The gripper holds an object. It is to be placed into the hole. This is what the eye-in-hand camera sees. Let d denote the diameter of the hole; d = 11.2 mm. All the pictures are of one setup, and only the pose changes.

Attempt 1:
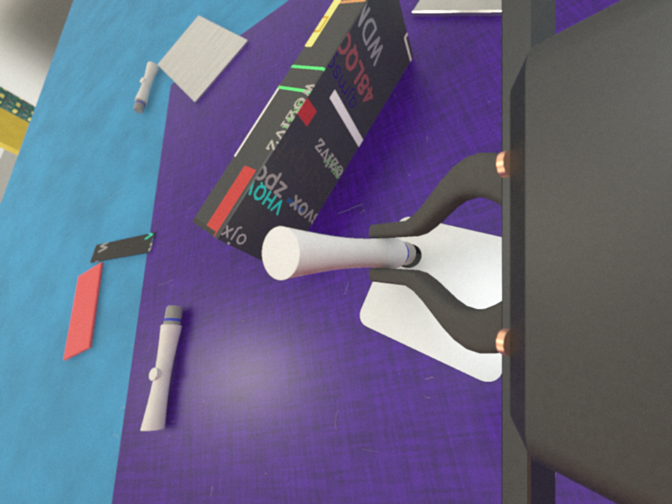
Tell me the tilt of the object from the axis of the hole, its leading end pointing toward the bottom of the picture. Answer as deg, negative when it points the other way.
-17
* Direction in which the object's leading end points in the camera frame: [0.59, 0.00, 0.81]

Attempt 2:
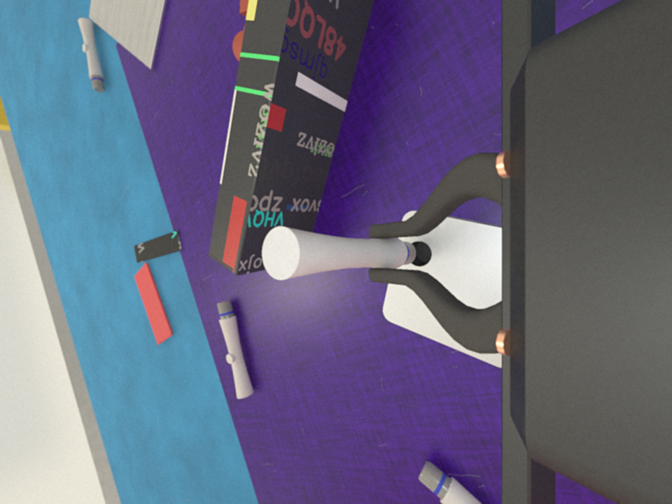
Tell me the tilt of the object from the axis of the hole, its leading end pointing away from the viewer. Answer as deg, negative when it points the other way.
0
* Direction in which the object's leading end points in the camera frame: [0.59, 0.00, 0.81]

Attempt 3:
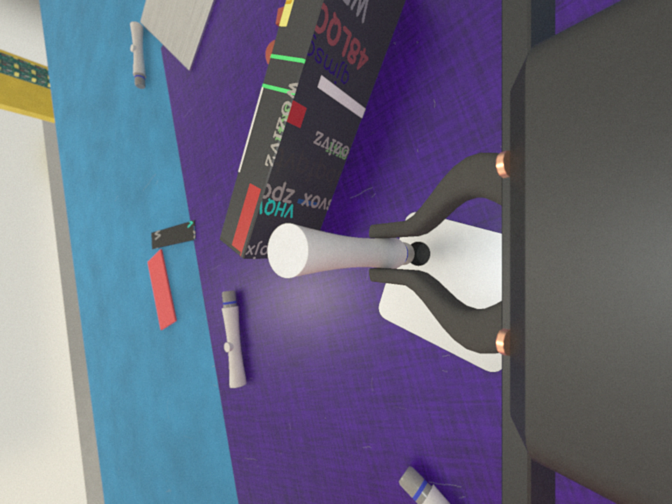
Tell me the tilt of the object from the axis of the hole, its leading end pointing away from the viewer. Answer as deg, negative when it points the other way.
+2
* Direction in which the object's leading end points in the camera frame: [0.56, 0.01, 0.83]

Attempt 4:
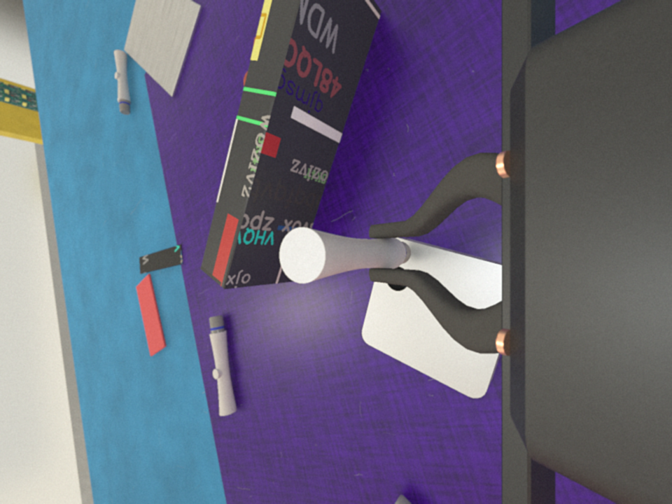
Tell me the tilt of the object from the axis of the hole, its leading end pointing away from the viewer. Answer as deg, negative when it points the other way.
+6
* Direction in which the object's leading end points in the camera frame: [0.49, -0.01, 0.87]

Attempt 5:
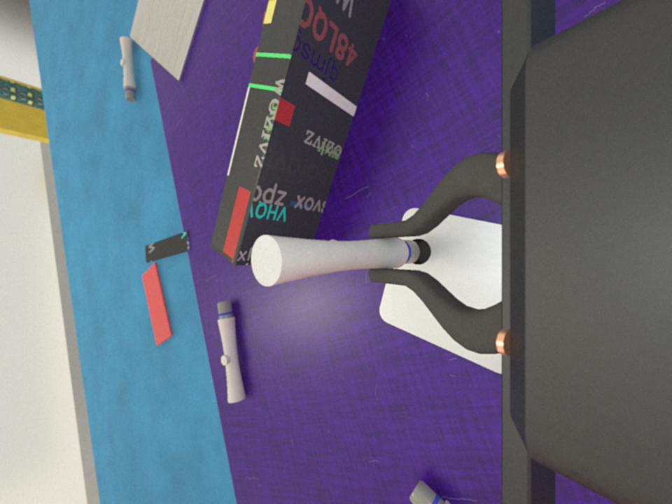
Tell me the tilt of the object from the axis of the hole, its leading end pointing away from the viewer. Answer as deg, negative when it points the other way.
-5
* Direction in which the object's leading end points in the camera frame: [0.66, -0.03, 0.75]

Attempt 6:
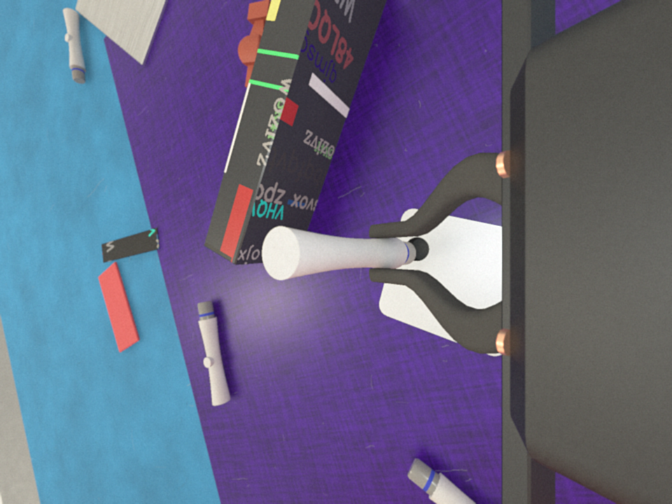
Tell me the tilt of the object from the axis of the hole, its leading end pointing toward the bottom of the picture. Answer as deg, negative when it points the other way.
+1
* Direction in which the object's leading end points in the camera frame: [0.59, 0.00, 0.81]

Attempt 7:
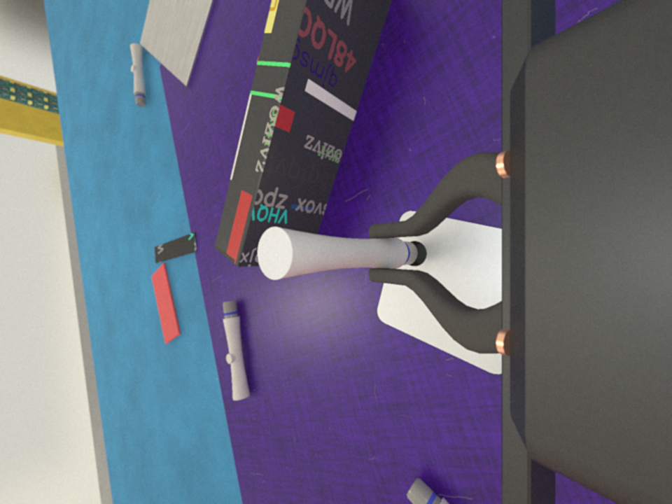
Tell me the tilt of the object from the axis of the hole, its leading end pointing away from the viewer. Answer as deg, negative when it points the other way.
-1
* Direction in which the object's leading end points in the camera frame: [0.62, 0.00, 0.79]

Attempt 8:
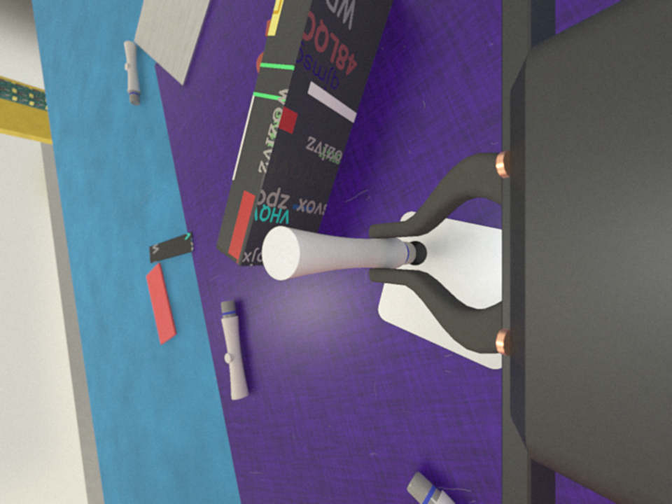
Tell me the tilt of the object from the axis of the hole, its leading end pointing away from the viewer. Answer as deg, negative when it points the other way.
0
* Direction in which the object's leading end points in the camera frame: [0.59, 0.00, 0.81]
